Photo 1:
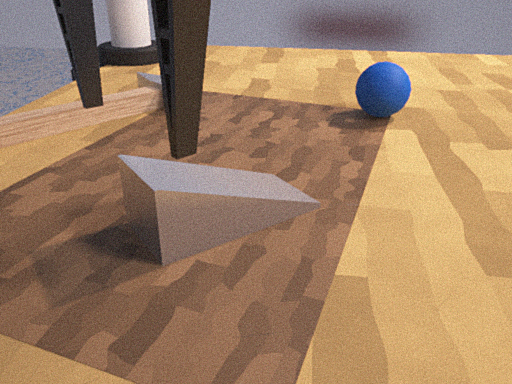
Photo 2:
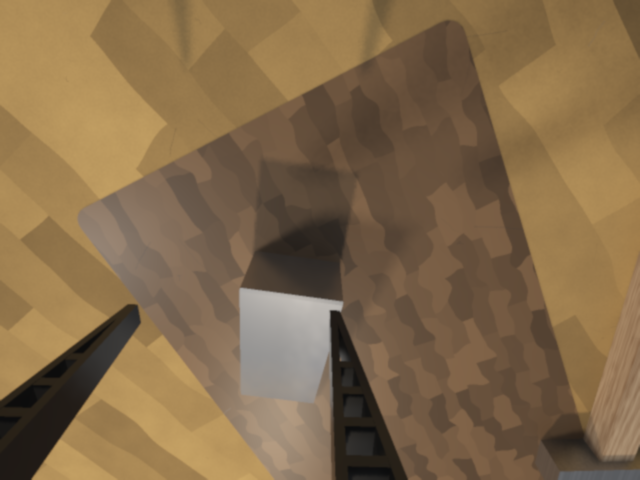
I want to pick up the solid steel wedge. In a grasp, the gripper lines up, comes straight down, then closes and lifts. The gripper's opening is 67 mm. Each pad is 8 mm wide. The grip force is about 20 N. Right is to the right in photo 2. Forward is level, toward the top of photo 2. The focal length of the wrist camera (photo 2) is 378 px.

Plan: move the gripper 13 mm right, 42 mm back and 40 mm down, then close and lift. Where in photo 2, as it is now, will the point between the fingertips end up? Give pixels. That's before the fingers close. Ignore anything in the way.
[286, 342]

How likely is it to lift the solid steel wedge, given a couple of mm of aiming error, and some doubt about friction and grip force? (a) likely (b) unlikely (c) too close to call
c
